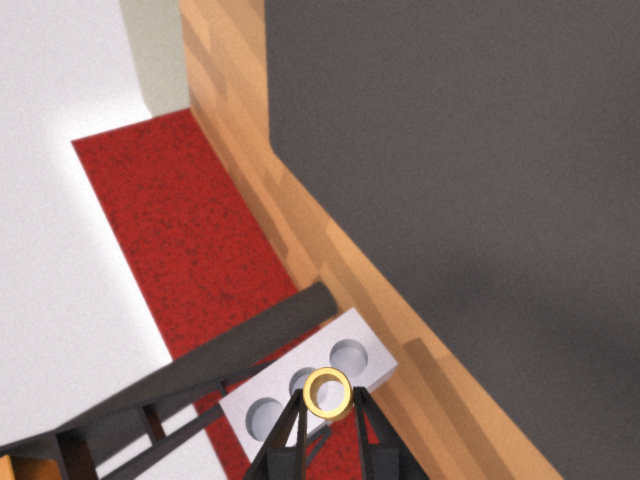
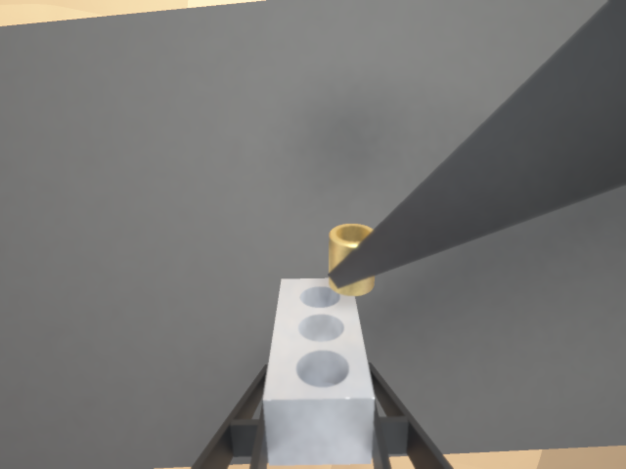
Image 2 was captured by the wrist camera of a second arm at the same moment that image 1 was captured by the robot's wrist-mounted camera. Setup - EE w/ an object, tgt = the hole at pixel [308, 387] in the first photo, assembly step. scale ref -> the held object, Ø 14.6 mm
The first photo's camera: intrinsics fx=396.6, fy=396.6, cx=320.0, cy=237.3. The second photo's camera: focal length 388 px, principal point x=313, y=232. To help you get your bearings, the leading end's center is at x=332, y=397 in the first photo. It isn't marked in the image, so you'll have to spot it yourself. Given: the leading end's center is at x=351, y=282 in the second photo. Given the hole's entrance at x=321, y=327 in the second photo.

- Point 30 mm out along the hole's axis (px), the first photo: x=301, y=369
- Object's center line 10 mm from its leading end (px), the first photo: x=329, y=394
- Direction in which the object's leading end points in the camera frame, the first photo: [0.12, 0.45, 0.89]
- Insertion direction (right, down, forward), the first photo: [0.05, 0.51, 0.86]
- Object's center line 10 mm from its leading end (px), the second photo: x=352, y=255
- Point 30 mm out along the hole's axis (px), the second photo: x=319, y=242
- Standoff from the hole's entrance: 13.9 mm
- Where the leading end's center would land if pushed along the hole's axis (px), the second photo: x=350, y=319
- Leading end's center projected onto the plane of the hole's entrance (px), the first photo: x=333, y=403

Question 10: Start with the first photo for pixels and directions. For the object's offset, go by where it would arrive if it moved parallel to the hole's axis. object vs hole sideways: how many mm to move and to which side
9.2 mm, left

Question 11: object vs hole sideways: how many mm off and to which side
9.2 mm, right

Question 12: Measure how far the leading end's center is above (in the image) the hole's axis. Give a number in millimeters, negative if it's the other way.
-5.7

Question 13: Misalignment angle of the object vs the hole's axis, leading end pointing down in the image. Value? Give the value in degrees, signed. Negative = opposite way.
-4

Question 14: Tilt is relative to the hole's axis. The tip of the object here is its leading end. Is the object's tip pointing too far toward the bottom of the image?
No

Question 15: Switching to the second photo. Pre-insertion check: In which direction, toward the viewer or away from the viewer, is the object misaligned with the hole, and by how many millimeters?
Away from the viewer, 4.8 mm

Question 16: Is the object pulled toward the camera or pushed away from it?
pushed
